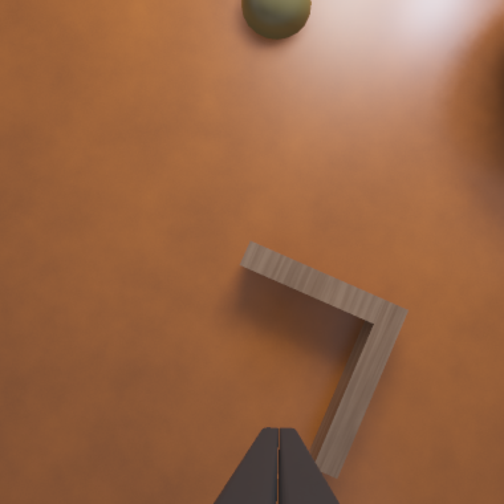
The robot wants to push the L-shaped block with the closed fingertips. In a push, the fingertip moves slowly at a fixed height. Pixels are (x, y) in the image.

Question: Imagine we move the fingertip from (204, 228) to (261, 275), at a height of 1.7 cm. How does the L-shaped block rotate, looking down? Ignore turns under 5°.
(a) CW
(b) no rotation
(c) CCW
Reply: b
